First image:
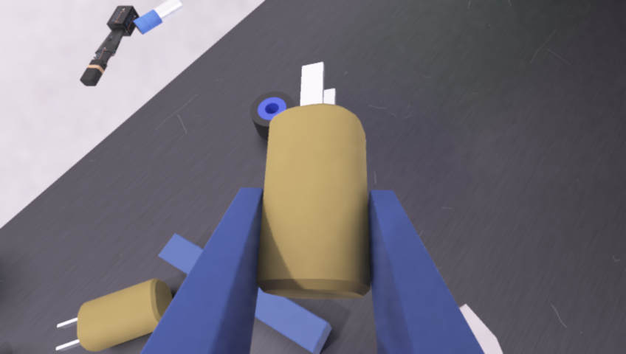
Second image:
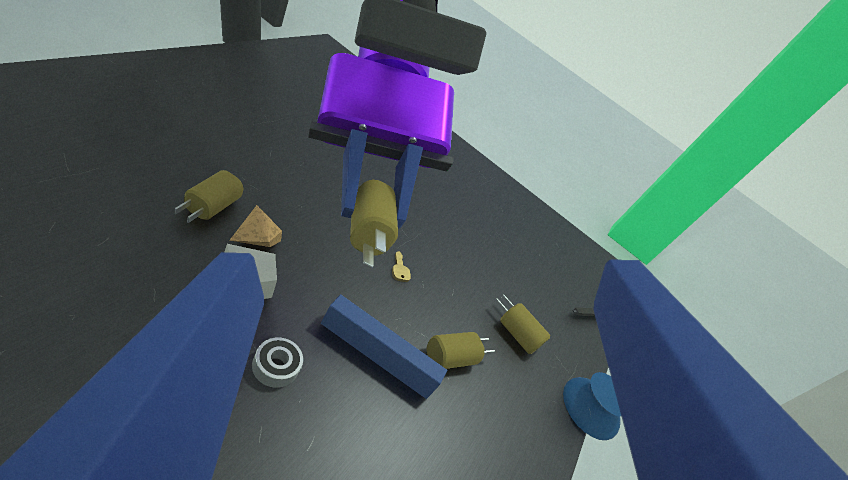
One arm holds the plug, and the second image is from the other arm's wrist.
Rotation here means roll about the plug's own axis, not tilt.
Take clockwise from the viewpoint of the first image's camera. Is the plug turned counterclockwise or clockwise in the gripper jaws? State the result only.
counterclockwise
